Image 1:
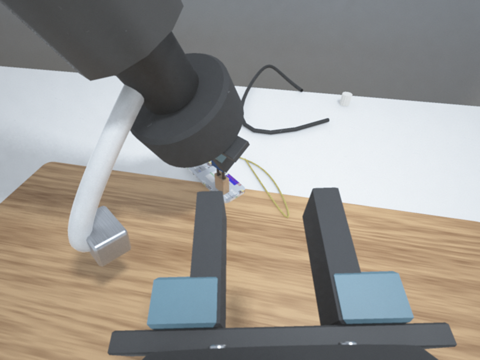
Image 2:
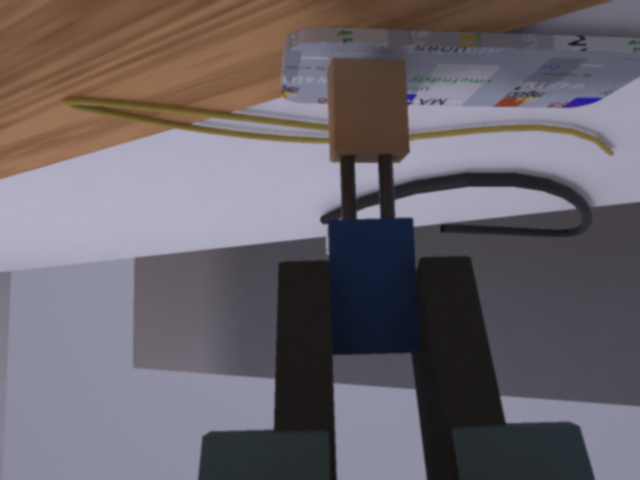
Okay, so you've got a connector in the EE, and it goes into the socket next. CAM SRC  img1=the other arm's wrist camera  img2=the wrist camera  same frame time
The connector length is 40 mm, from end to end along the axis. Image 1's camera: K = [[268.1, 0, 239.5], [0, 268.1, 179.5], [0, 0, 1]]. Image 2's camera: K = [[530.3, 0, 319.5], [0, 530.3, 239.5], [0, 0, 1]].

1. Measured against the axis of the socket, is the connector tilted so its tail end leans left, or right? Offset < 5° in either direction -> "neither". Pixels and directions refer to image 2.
neither
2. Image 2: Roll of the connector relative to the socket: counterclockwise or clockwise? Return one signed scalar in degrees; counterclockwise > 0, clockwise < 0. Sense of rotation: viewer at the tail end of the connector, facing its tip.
7
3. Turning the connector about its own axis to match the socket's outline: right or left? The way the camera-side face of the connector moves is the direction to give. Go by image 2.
Right
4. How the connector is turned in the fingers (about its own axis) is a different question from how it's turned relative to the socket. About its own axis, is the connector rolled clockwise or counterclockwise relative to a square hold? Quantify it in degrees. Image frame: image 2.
0°
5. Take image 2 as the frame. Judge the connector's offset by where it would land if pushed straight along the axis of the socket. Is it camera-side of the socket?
Yes.
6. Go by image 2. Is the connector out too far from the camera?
No
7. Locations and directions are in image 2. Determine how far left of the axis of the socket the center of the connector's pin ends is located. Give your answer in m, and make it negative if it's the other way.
0.0006
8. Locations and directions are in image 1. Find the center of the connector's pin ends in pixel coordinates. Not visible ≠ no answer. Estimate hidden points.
[220, 176]
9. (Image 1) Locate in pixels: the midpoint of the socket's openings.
[221, 175]
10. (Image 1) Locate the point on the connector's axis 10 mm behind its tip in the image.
[220, 169]
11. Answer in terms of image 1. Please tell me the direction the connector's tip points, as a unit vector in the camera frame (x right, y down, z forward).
[-0.01, 0.73, 0.69]
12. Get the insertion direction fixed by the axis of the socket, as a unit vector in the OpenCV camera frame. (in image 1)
[-0.01, 0.72, 0.69]
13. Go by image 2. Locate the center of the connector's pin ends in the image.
[366, 157]
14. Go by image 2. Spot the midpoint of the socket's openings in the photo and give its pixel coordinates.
[368, 158]
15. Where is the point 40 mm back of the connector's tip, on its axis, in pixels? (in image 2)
[373, 349]
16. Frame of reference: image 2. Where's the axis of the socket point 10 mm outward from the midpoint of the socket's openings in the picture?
[370, 204]
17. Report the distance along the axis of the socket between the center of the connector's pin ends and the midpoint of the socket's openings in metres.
0.0002 m
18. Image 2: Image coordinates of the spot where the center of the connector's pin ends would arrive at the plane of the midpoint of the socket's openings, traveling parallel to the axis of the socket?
[366, 156]
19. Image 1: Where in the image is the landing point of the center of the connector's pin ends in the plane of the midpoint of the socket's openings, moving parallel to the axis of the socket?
[220, 176]
